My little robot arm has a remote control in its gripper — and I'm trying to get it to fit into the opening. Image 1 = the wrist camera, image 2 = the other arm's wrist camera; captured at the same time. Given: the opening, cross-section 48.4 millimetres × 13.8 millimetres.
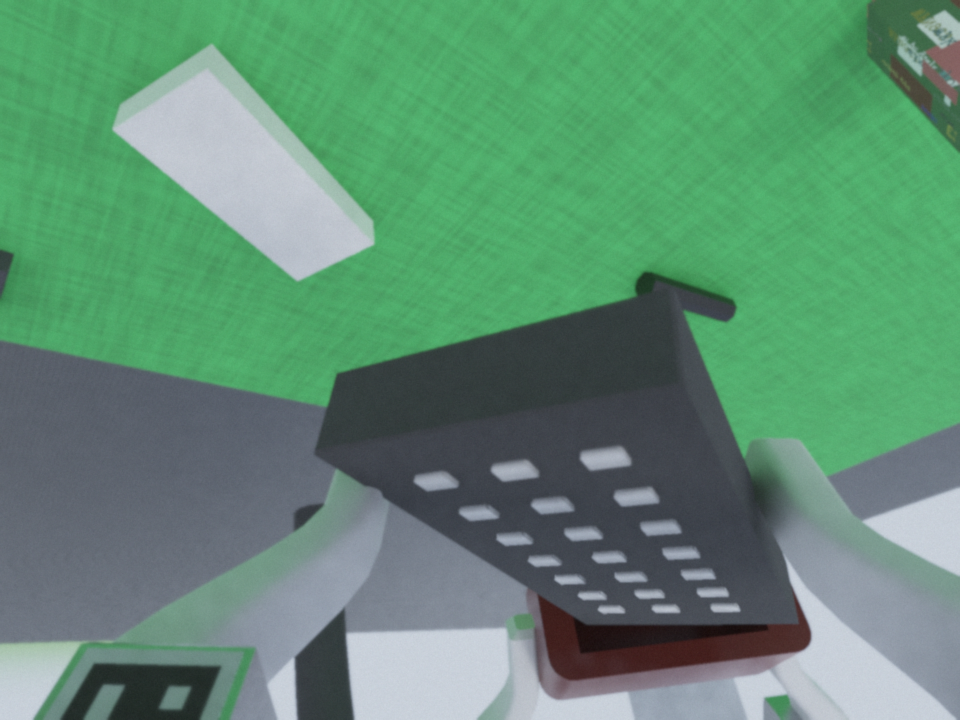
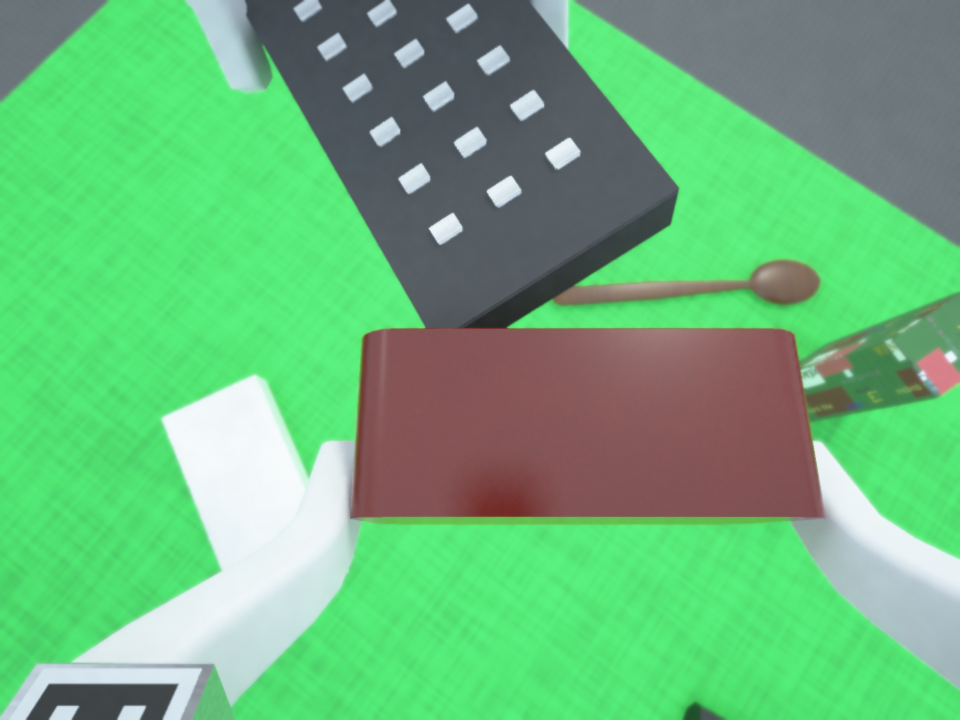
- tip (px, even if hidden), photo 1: (682, 595)
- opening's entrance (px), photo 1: (667, 612)
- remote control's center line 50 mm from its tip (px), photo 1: (613, 523)
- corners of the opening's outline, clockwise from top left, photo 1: (568, 596), (747, 575), (769, 630), (580, 654)
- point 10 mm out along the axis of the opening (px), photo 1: (678, 600)
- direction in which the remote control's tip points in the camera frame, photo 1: [0.48, 0.53, 0.69]
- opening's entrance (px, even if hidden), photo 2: (561, 353)
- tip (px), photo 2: (559, 282)
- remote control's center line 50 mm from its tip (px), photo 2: (427, 87)
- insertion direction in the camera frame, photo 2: [0.00, 0.95, -0.30]
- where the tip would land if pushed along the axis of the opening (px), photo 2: (562, 354)
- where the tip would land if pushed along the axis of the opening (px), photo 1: (667, 611)
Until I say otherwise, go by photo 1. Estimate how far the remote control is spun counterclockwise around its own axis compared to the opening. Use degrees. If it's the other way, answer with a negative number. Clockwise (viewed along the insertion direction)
-13
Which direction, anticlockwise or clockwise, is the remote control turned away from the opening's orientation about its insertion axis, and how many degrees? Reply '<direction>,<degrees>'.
clockwise,13
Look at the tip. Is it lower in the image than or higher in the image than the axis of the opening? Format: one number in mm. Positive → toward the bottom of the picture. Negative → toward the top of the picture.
-0.2
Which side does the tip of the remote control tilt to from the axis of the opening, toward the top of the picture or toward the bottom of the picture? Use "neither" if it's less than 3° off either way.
neither
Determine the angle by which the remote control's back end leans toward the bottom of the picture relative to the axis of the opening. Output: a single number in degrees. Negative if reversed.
1
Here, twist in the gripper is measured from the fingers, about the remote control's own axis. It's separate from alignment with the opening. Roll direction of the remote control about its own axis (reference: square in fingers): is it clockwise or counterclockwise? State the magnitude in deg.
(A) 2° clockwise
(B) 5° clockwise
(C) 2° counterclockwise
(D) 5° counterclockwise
B
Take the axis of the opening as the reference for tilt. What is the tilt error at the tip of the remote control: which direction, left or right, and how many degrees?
Right, 29°
